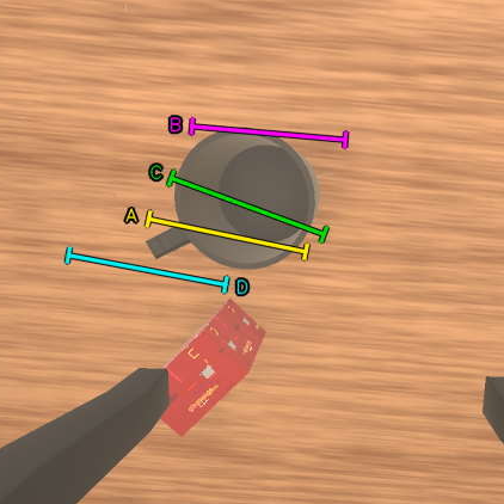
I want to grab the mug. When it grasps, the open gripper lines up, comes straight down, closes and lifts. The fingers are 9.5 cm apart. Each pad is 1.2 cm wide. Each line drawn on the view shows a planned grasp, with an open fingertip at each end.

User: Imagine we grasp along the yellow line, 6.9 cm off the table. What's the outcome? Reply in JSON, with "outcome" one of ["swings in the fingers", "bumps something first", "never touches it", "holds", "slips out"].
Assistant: {"outcome": "holds"}
